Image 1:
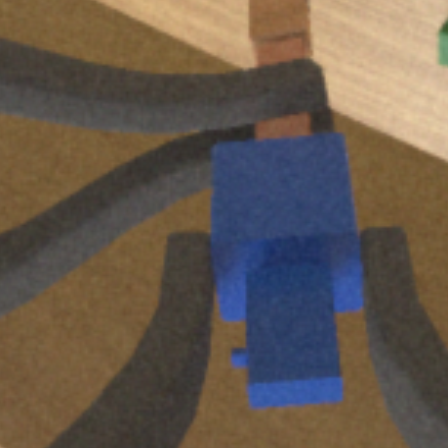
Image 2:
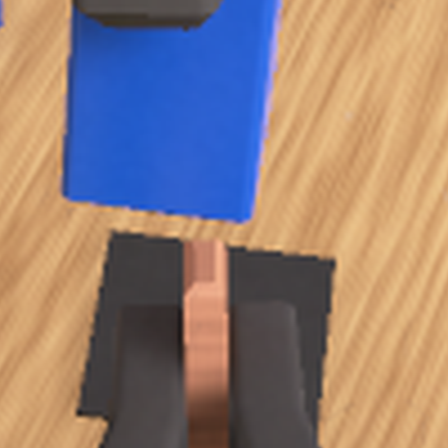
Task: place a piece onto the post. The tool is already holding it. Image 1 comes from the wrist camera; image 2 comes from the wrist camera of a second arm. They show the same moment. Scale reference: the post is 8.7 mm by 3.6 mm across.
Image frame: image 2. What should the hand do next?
Swing the piece's tail end 6 degrees left, pivoting on its leading end. Twist it 7 degrees counterclockwise, as seen from its tail end. Move the piece 0.26 cm right. Then guide it straight on.
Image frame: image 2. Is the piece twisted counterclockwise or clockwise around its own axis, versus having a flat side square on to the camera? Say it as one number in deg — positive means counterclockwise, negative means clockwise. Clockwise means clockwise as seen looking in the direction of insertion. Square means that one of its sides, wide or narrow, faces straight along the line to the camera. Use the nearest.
-5
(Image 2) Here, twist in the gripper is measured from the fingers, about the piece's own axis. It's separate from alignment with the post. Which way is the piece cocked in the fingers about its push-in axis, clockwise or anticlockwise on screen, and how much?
anticlockwise, 3°
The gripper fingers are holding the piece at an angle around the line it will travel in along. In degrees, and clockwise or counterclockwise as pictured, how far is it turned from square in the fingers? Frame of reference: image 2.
3 degrees, counterclockwise
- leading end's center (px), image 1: (282, 176)
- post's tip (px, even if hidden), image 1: (284, 155)
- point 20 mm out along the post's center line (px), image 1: (287, 224)
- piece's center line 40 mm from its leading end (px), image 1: (294, 366)
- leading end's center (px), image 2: (170, 152)
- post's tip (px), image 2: (204, 260)
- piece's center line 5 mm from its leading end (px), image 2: (175, 98)
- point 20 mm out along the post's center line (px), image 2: (200, 47)
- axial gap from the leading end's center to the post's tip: 1.06 cm
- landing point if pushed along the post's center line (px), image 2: (173, 261)
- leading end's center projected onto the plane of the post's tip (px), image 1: (281, 141)
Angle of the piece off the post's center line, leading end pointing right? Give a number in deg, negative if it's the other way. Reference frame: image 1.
-1
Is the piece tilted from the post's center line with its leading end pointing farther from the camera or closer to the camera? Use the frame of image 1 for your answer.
closer
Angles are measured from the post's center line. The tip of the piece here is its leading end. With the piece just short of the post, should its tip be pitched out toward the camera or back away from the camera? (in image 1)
Back away from the camera
